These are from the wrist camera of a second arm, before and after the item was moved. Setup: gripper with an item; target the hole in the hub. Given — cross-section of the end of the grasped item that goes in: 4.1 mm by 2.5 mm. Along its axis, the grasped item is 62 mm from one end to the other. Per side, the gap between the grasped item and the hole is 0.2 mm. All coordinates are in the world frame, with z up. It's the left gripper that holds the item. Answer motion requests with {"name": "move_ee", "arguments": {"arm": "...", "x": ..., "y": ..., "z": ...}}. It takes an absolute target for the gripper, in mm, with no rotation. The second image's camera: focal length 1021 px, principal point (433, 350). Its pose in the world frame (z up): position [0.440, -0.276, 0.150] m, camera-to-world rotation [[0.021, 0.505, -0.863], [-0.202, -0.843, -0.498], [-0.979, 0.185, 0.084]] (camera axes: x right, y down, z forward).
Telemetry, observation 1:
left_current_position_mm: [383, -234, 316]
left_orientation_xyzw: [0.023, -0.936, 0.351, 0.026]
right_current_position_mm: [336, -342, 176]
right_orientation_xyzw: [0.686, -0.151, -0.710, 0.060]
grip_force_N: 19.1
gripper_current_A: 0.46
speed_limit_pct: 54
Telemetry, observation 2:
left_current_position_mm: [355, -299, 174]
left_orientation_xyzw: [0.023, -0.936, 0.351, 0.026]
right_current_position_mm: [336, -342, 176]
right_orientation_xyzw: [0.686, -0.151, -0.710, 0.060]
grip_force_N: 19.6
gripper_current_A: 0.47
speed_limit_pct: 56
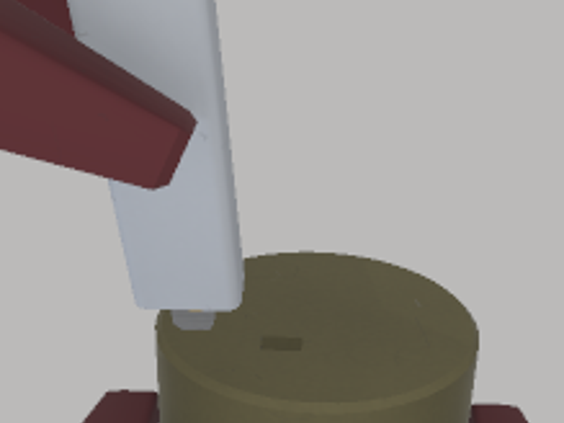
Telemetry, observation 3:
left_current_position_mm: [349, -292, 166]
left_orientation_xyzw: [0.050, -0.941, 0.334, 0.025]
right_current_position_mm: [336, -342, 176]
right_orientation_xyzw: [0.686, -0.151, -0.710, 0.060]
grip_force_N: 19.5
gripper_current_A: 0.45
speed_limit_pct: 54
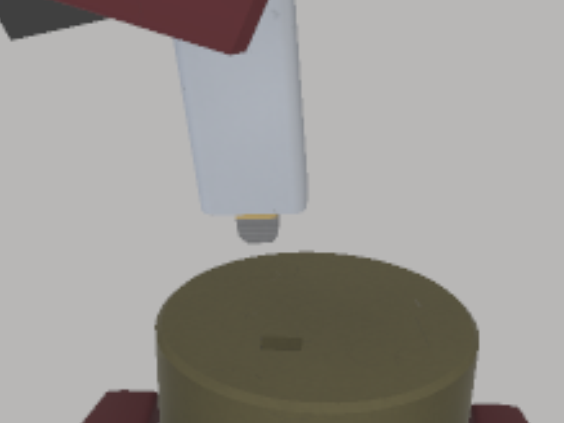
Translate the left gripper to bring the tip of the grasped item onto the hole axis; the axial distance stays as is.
{"name": "move_ee", "arguments": {"arm": "left", "x": 348, "y": -293, "z": 164}}
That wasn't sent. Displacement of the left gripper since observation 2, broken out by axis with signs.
[-6, 7, -8]
